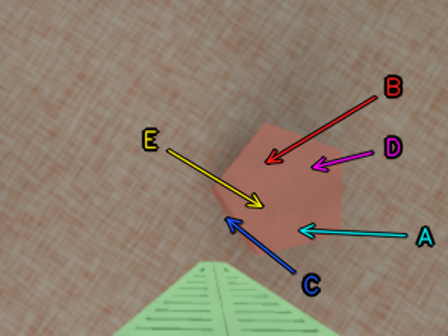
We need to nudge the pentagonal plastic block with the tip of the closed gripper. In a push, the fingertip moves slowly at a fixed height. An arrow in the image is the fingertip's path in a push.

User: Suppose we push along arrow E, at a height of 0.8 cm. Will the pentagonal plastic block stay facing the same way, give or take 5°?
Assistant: No.
